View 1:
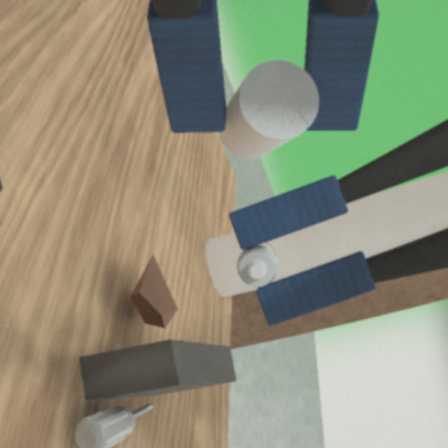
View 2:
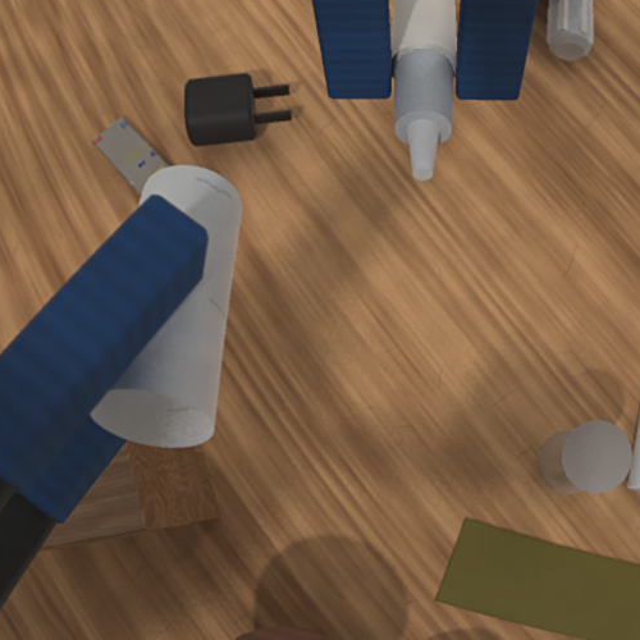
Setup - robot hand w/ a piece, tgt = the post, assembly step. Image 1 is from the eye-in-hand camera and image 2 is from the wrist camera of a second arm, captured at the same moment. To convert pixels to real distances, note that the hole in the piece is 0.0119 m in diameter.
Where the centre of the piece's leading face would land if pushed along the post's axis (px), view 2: (209, 132)
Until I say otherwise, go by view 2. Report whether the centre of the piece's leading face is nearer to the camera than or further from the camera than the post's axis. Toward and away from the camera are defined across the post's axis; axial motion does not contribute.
Nearer
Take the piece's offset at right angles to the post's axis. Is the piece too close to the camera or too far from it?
Too close
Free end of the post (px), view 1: (256, 271)
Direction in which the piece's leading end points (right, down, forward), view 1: [-0.18, 0.03, 0.98]
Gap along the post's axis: 12.7 mm
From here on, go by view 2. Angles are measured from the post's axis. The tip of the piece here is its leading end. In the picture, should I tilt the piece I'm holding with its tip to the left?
No
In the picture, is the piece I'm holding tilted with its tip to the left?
Yes
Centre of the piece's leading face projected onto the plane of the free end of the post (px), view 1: (250, 136)
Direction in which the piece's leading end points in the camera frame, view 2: [-0.07, -0.68, 0.73]
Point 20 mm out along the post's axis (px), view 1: (255, 277)
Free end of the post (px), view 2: (422, 174)
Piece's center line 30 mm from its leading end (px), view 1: (275, 103)
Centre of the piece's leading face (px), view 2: (192, 201)
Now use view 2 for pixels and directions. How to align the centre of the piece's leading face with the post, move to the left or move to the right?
Right
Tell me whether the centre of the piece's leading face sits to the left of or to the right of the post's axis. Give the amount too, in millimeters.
Left, 33.5 mm
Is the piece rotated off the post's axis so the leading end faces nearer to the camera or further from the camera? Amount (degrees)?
Further, 10°
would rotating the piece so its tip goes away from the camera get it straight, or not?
no
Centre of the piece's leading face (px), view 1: (249, 128)
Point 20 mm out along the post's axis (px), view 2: (421, 287)
